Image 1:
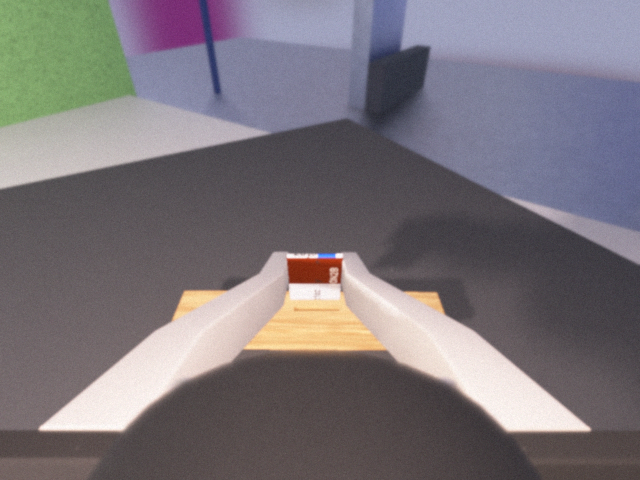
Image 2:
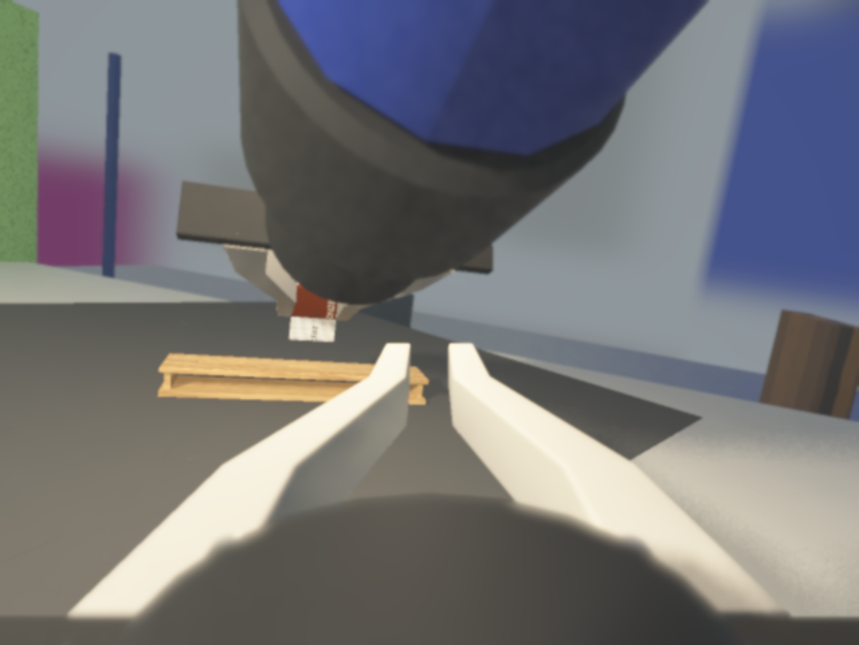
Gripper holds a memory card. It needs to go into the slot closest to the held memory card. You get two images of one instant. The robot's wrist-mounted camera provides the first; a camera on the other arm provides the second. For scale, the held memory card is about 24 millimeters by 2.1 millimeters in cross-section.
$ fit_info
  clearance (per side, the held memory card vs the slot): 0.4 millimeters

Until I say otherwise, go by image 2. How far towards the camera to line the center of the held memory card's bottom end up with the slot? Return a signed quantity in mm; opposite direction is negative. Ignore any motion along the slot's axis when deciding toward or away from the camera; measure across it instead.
-9.0

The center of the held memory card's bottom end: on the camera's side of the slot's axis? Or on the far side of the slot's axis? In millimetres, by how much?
Camera's side, 9.0 mm

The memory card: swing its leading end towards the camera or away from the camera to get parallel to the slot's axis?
Towards

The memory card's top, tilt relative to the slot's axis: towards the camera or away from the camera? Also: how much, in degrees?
Towards, 9 deg
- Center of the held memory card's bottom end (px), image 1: (315, 297)
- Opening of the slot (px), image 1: (316, 308)
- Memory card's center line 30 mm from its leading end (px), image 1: (314, 258)
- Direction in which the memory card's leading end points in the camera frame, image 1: [0.00, 0.69, 0.73]
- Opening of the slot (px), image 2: (309, 366)
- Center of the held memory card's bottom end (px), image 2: (311, 339)
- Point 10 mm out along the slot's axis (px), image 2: (310, 350)
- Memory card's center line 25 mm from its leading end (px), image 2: (316, 297)
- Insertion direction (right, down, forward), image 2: [-0.13, 0.98, 0.17]
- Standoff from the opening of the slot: 18.3 mm
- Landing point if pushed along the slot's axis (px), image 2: (308, 371)
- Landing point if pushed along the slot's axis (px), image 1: (314, 321)

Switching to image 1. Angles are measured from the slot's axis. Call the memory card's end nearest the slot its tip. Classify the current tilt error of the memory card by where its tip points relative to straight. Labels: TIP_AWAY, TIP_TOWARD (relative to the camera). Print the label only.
TIP_AWAY

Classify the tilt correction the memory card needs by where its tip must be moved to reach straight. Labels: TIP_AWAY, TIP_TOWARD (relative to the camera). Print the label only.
TIP_TOWARD
